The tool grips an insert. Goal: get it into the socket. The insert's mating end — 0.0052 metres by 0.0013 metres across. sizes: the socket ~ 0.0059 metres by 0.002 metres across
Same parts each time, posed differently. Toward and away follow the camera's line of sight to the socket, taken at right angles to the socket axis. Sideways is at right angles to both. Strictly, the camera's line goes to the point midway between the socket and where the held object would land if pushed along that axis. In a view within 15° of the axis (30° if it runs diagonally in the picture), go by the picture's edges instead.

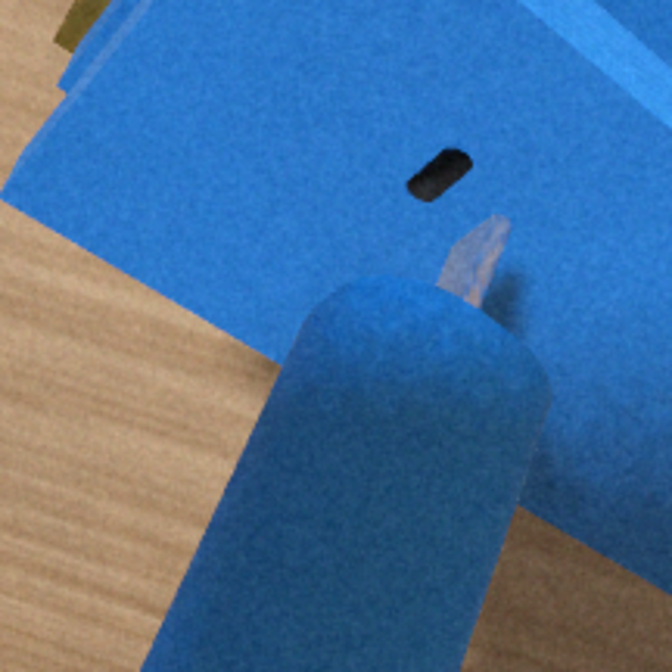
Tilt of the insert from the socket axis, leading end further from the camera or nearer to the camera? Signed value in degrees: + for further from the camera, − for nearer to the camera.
+1.3
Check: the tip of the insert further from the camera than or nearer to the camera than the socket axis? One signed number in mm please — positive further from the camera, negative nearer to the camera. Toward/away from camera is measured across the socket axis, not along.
-4
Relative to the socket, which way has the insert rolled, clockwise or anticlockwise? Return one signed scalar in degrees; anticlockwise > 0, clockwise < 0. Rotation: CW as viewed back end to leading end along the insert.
-1.4
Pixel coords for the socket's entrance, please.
(439, 175)

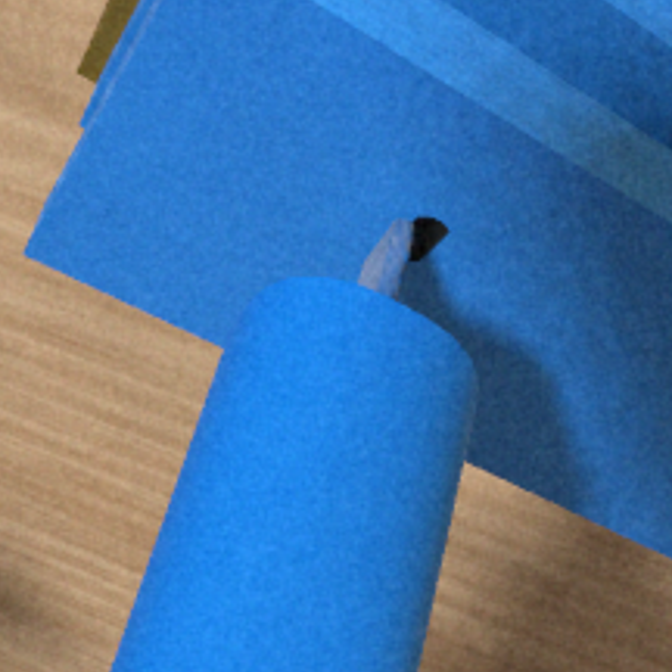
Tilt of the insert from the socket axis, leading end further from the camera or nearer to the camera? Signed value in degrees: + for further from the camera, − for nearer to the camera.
+16.8
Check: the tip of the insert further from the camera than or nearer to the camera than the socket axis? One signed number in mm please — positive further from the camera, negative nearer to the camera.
0
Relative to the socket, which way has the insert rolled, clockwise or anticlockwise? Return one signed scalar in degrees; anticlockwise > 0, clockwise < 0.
0.0
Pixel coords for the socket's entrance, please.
(419, 239)

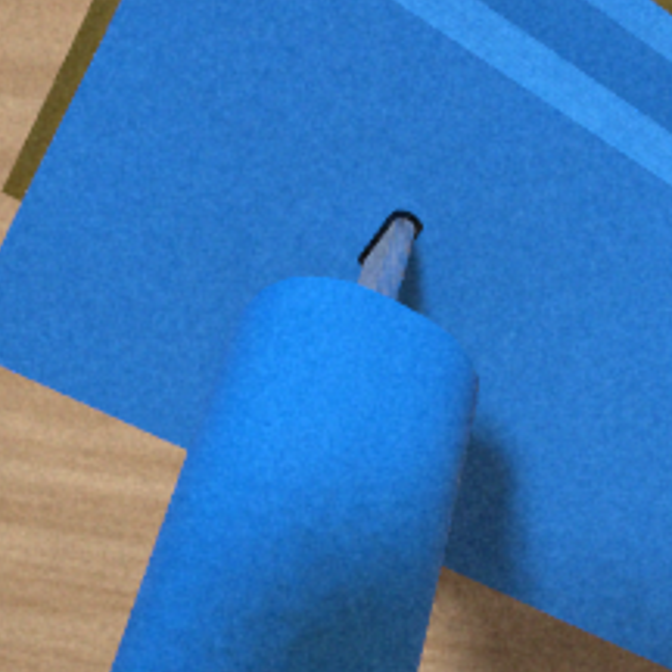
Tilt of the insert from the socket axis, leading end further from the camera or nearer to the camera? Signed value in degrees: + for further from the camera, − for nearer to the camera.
0.0
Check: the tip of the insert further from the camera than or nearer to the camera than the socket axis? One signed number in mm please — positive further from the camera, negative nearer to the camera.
0
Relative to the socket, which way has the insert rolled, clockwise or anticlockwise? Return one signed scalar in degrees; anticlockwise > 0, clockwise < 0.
0.0
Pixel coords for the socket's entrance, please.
(390, 243)

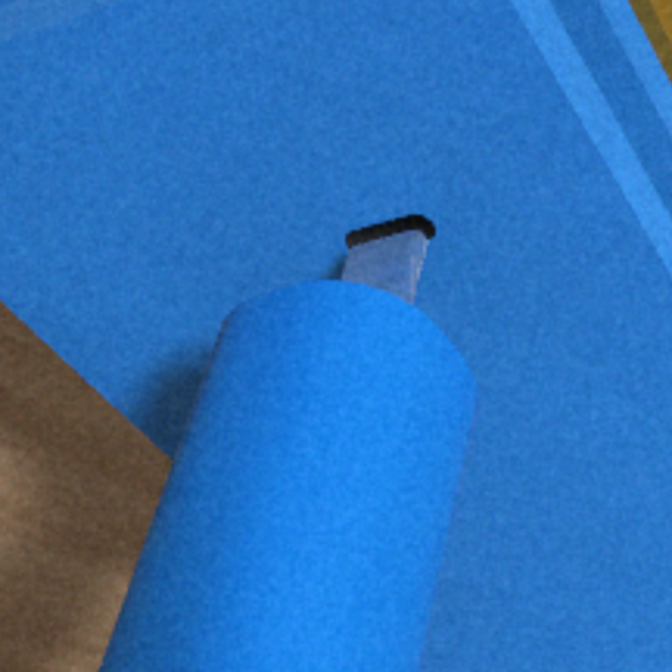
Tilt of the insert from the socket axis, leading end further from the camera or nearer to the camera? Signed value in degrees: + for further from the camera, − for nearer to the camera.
+0.1
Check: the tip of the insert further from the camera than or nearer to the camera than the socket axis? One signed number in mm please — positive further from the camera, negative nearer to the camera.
0
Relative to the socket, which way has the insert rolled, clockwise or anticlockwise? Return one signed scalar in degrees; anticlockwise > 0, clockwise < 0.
0.0
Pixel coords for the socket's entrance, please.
(390, 235)

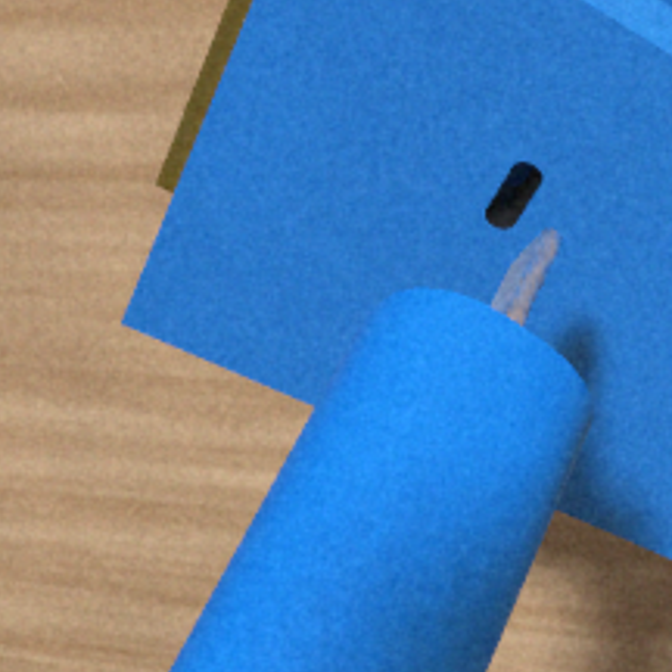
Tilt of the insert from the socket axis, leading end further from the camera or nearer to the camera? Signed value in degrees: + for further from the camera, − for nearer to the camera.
-6.2
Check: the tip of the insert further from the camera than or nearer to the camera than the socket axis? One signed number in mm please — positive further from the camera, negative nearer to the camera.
-3
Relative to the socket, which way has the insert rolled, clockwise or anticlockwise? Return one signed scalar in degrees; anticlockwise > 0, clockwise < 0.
-5.0
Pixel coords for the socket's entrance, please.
(513, 196)

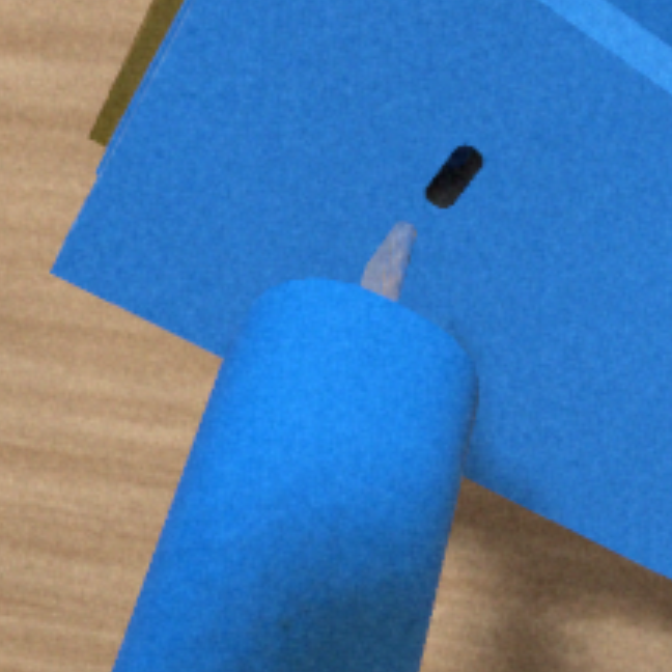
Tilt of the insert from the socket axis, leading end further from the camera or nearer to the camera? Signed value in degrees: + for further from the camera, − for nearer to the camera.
+0.3
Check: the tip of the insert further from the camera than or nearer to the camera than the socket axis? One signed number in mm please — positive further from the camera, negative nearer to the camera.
-3
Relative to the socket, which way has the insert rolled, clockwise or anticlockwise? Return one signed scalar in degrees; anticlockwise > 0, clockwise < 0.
+0.6
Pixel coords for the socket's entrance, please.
(454, 177)

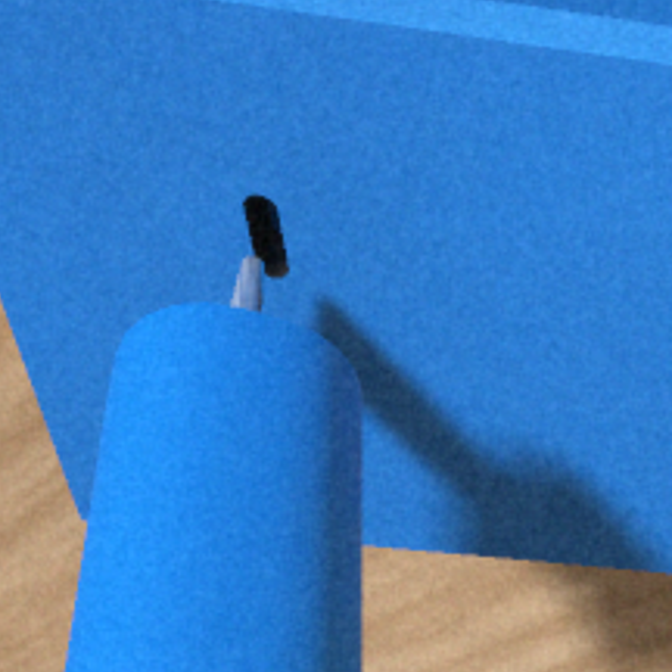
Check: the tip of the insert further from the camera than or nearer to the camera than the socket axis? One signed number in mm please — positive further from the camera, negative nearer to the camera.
+2
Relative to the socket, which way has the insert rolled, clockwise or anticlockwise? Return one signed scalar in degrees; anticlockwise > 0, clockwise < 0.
-20.5
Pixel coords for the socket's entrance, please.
(266, 237)
